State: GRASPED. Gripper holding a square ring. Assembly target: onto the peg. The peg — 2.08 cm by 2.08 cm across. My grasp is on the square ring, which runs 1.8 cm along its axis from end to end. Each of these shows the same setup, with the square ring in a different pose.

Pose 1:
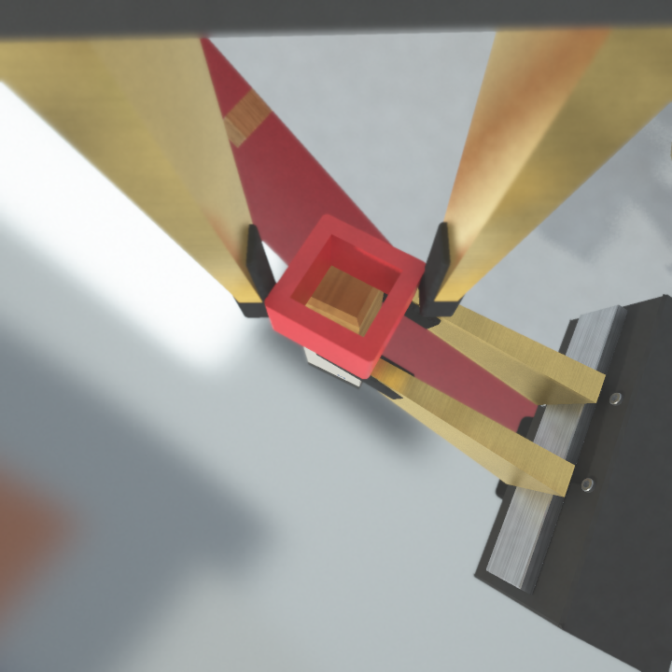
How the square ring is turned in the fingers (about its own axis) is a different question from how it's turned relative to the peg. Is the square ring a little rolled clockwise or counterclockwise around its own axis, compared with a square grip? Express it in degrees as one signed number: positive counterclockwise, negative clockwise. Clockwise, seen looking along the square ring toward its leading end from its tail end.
-29
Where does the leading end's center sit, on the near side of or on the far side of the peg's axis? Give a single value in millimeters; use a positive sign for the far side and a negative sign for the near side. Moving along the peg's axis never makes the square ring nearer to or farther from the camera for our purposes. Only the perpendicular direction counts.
-10.8
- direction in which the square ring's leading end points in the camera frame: [-0.01, 0.34, 0.94]

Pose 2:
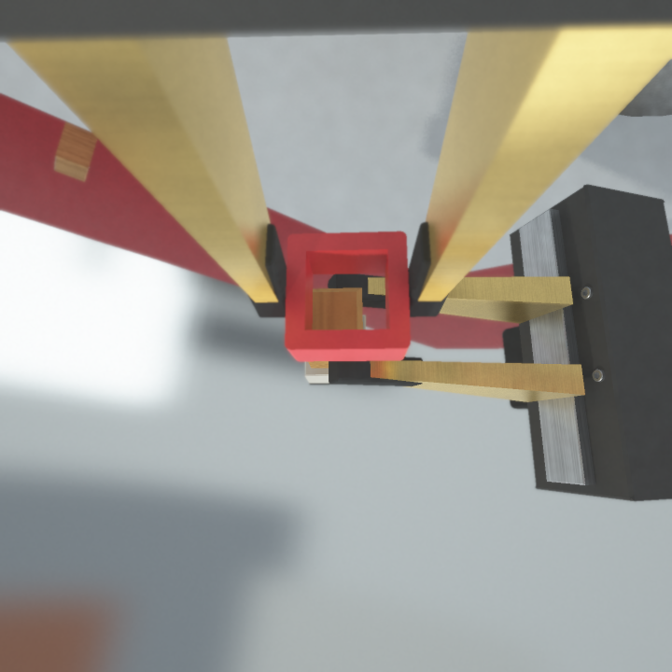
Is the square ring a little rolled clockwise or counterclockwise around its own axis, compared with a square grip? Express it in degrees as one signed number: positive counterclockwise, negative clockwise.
0
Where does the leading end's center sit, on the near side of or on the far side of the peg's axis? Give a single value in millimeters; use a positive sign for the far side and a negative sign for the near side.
-1.1
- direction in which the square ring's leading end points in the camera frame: [0.06, 0.23, 0.97]

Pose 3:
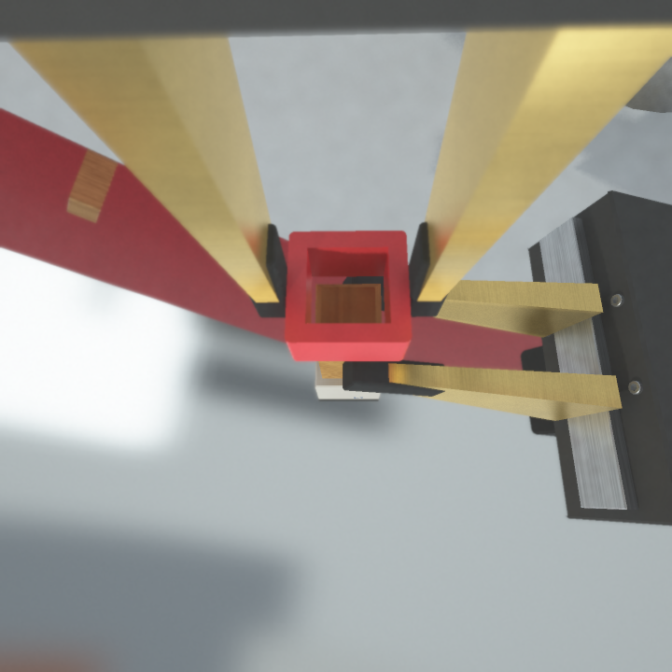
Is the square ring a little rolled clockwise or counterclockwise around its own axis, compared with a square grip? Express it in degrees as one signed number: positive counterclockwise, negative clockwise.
0
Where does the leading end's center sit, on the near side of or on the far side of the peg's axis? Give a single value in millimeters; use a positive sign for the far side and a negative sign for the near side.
0.6
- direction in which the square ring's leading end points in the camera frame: [0.03, 0.32, 0.95]

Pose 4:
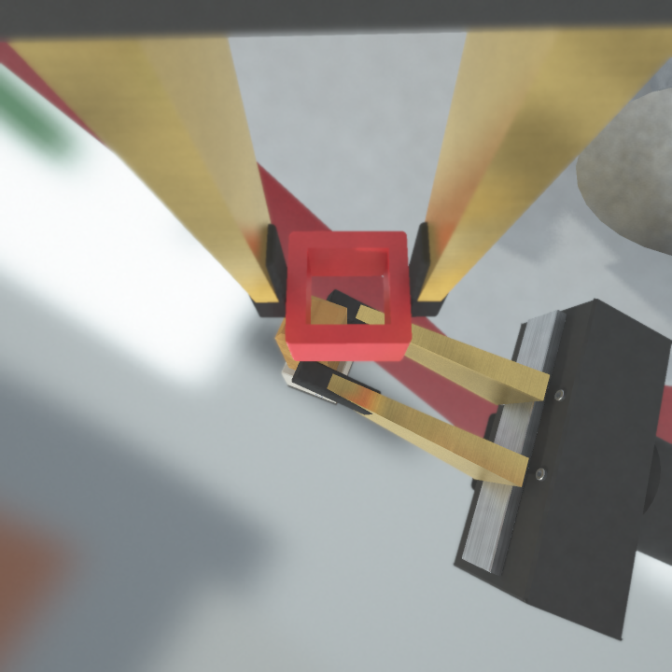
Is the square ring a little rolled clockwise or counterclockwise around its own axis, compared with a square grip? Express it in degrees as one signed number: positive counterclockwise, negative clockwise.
0
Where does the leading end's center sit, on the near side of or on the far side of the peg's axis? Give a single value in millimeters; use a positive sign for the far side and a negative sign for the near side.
-8.1
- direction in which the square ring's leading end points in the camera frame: [0.02, 0.31, 0.95]

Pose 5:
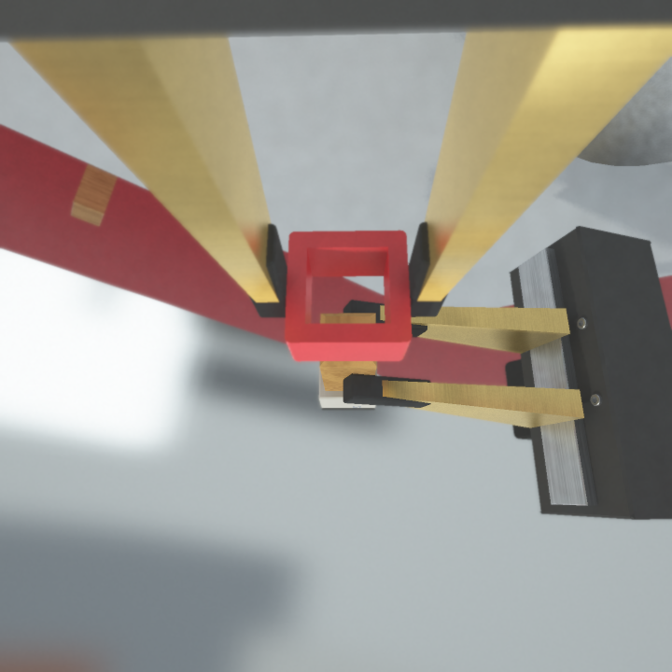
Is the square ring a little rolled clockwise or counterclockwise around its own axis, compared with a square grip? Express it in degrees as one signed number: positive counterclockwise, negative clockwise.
0
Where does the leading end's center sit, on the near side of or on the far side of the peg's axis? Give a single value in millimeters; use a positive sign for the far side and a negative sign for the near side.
0.0
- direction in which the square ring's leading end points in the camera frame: [0.03, 0.32, 0.95]

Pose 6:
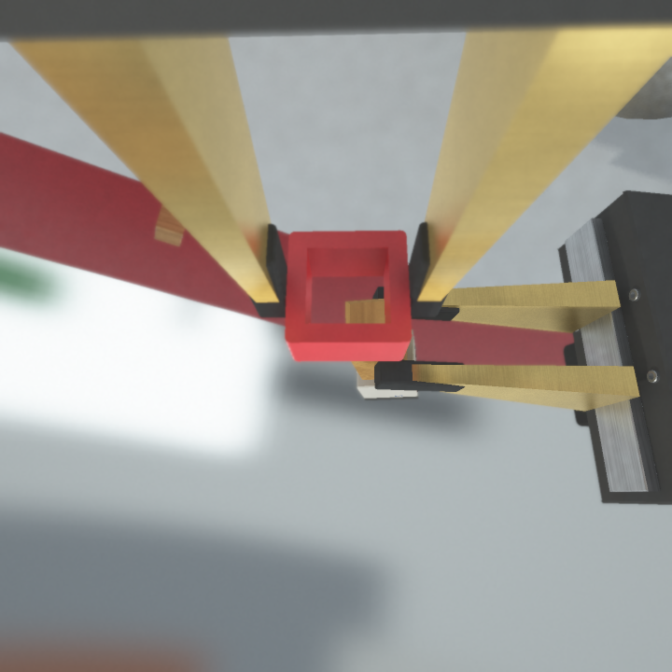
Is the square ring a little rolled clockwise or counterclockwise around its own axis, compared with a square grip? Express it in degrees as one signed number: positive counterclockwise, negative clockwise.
0
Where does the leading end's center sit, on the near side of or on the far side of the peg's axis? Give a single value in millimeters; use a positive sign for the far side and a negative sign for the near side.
-4.1
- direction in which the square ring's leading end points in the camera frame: [0.03, 0.32, 0.95]

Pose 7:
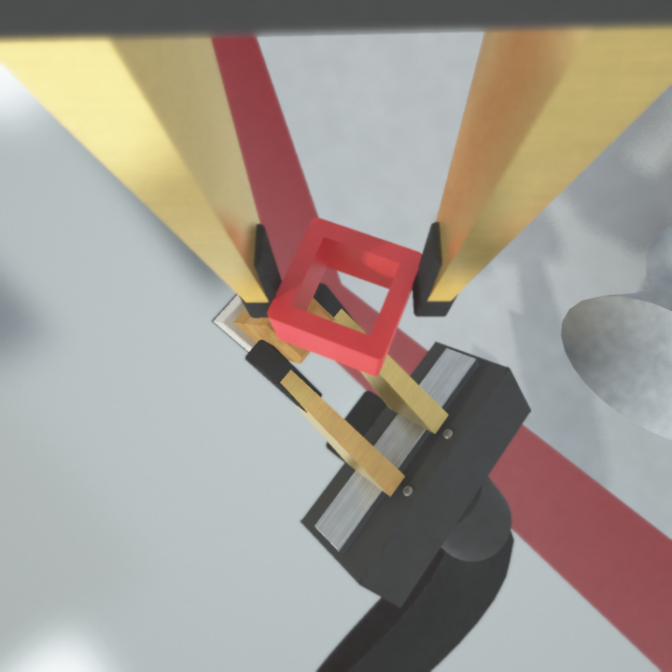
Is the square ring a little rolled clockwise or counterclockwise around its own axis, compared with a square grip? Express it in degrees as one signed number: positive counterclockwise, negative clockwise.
-22
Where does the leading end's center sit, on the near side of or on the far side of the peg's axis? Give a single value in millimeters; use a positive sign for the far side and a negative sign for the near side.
7.9
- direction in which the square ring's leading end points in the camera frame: [0.03, 0.32, 0.95]

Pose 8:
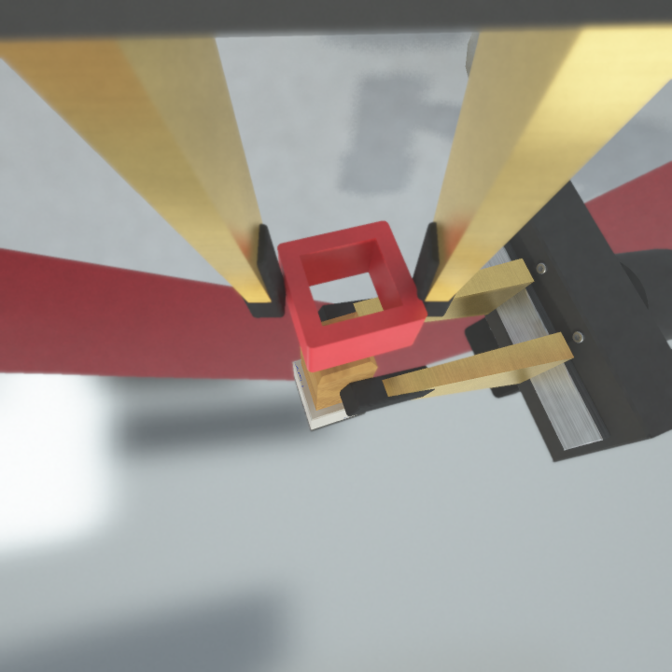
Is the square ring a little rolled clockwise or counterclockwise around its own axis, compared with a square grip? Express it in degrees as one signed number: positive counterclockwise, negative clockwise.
18
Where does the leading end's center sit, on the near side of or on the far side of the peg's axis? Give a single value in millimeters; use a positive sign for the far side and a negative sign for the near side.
7.2
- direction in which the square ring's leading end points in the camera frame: [-0.05, 0.41, 0.91]
